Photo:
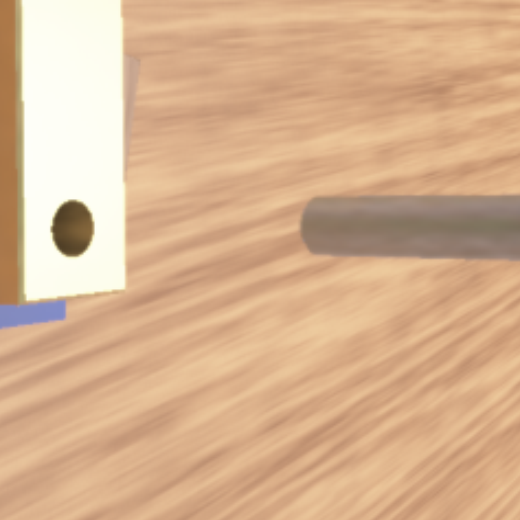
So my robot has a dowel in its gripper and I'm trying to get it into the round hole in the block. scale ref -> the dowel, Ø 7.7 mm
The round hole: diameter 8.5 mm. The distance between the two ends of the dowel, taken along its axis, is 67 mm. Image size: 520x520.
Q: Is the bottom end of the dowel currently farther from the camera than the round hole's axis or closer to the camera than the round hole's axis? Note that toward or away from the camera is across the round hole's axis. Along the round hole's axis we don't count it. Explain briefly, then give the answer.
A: Tip at (310, 225), round hole at (73, 228)
Gap along the axis ≈ 39.9 mm
Pushed straight in, it lands at (85, 226)
Its miss has a component of 12.5 px farther from the camera
Scale that way ≈ 5.06 px/mm
Offset = 12.5 / 5.06 = 2.5 mm
=> farther
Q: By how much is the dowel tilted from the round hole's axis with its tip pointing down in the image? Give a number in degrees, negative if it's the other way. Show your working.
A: Tip at (310, 225)
20 mm back along its center line: (449, 227)
If it were straight, that would be at (449, 225)
The difference has a component of 1.2 px down in the image
At about 8.36 px/mm, that's 1.2 / 8.36 = 0.1 mm
Its tail end leans asin(0.1 / 20) = 0° that way
=> 0
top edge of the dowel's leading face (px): (311, 205)
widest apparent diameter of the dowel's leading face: 41 px
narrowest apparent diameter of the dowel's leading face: 22 px
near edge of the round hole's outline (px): (50, 228)
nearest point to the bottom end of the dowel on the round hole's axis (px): (300, 228)
